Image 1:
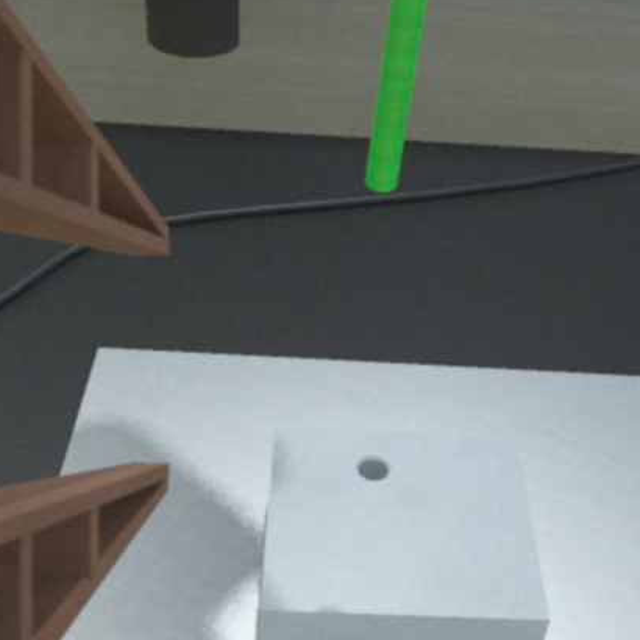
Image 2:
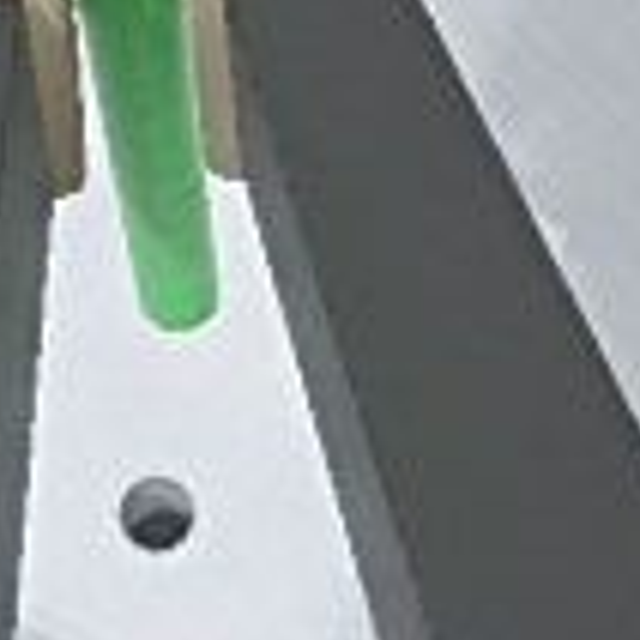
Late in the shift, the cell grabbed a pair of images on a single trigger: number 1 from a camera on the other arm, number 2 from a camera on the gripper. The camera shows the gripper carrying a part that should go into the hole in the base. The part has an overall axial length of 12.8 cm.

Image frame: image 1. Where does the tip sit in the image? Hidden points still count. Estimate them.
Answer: (380, 183)
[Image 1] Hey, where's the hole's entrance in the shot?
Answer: (373, 468)
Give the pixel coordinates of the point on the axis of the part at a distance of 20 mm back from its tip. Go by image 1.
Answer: (394, 94)
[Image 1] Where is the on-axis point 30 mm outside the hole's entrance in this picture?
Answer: (383, 375)
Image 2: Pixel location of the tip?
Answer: (178, 292)
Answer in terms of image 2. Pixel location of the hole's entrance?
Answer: (156, 512)
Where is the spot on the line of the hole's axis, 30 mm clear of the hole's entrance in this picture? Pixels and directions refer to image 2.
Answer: (139, 448)
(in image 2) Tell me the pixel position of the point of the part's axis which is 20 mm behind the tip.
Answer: (162, 192)
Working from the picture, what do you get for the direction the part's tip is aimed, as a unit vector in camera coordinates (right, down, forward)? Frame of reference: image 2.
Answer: [0.16, 0.49, 0.86]
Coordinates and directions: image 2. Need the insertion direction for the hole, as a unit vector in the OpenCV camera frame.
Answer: [0.15, 0.42, 0.89]
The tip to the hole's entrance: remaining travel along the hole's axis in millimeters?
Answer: 82.4 mm
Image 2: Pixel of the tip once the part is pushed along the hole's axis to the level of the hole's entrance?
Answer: (214, 508)
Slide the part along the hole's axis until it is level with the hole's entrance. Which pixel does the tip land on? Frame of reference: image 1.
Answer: (353, 475)
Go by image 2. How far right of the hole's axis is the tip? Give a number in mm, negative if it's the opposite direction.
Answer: 6.0
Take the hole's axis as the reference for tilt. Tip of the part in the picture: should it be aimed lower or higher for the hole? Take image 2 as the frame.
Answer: higher
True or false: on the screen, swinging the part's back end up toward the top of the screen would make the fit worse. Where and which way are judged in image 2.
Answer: True
